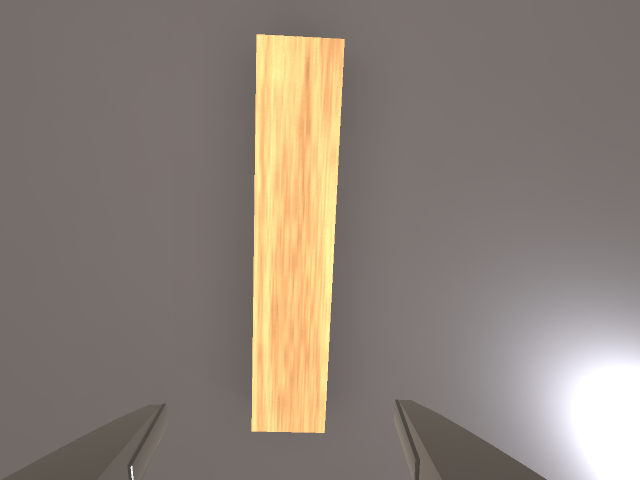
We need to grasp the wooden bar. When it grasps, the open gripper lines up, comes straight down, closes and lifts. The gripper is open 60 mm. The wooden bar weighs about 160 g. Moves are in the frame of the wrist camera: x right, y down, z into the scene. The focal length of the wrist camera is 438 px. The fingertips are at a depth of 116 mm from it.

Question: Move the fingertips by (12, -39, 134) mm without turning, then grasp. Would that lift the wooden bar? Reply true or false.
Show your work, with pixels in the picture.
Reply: Open fingertips: (271, 251) and (376, 251)
Their height above the table: 16 mm
Way in: a finger hits the wooden bar at (267, 251).
Answer: false
